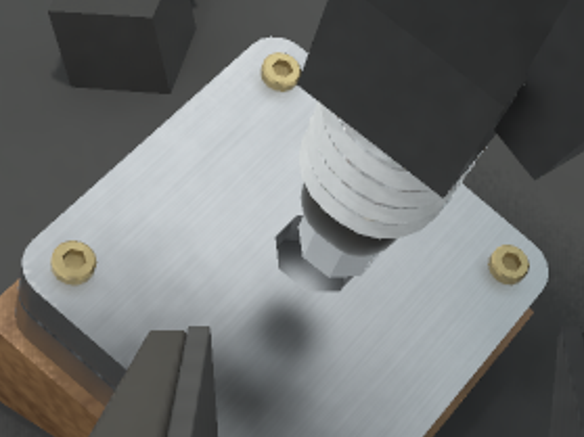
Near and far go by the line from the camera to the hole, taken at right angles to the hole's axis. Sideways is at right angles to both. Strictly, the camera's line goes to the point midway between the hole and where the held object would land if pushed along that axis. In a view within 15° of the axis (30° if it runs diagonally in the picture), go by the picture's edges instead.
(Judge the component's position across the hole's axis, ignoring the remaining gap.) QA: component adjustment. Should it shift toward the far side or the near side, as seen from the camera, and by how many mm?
Far side, 5 mm
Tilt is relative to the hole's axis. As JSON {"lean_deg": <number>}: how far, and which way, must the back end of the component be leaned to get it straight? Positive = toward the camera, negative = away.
{"lean_deg": -5}
